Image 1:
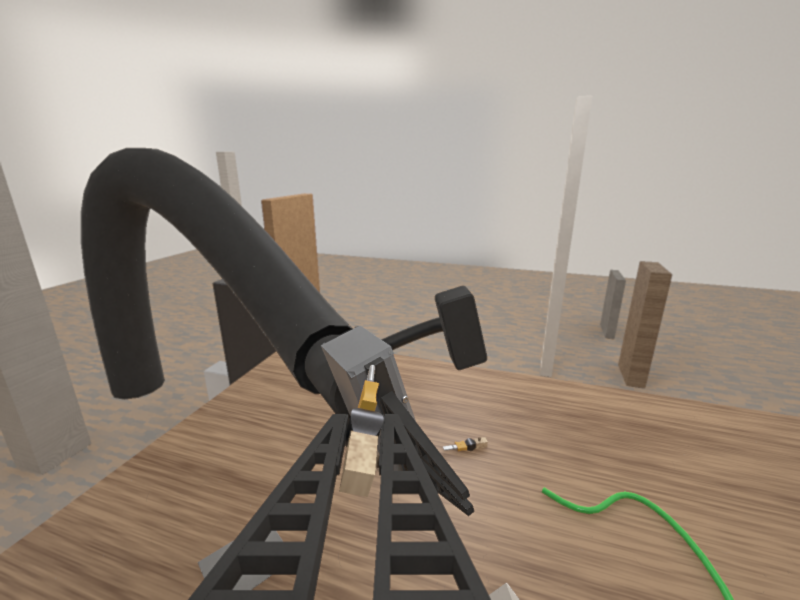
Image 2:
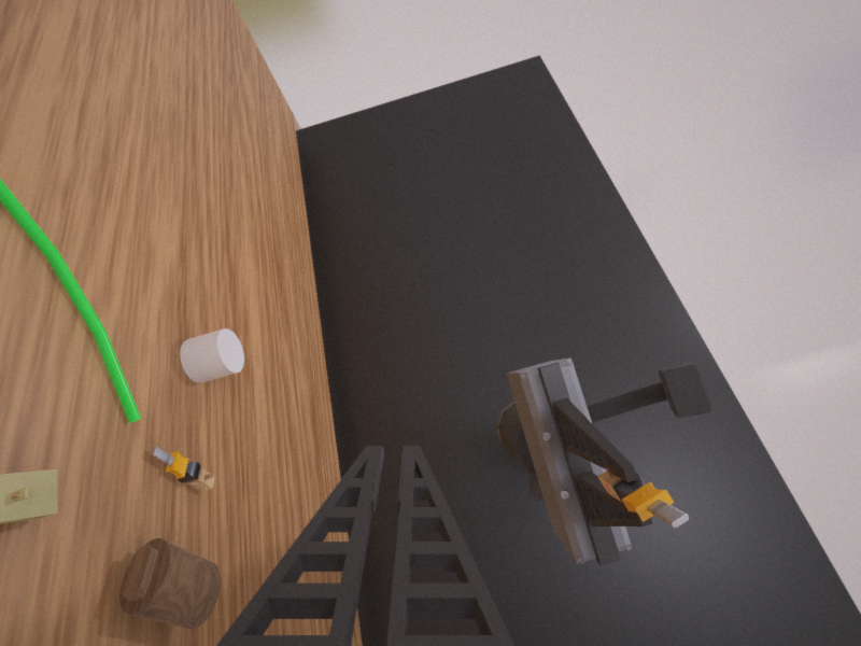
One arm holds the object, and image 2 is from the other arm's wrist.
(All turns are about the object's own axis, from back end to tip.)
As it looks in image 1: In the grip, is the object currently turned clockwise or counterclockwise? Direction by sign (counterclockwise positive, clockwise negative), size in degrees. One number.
-15
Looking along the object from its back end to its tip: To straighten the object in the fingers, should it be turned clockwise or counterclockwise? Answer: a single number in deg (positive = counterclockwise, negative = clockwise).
+15
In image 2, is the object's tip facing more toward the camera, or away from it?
Toward
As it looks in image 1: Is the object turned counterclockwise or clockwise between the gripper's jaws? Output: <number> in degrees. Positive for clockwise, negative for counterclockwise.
+15
